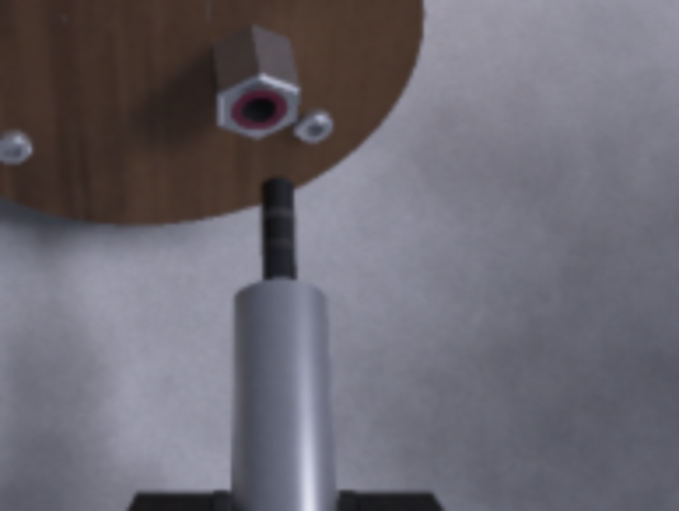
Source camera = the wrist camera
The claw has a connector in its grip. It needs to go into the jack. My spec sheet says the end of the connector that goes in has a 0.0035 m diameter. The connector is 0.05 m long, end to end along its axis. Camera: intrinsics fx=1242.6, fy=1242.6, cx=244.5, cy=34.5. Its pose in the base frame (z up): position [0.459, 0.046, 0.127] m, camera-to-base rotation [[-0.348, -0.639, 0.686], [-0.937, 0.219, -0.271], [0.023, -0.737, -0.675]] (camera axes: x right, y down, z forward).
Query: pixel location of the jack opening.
(259, 110)
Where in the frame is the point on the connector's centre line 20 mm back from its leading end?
(281, 359)
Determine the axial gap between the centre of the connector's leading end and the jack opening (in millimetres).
5.6 mm
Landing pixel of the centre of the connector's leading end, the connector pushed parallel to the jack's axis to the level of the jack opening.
(270, 143)
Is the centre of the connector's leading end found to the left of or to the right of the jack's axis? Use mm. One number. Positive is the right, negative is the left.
0.5
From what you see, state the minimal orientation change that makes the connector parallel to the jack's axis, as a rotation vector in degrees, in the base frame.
[2, 6, 7]
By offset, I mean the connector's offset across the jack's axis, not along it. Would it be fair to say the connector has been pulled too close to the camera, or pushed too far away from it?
pushed
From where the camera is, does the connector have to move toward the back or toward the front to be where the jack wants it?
front
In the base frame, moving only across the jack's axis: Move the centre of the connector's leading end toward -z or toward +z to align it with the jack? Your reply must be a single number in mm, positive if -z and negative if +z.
-5.3
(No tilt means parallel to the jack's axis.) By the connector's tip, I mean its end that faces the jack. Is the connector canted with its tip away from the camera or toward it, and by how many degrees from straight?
Tip toward the camera, 6°
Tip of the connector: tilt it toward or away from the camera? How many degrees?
Away, 6°
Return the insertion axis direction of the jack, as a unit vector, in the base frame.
[0.97, -0.24, 0.00]
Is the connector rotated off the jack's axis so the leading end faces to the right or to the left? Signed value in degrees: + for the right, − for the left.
7
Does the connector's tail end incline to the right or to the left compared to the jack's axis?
left
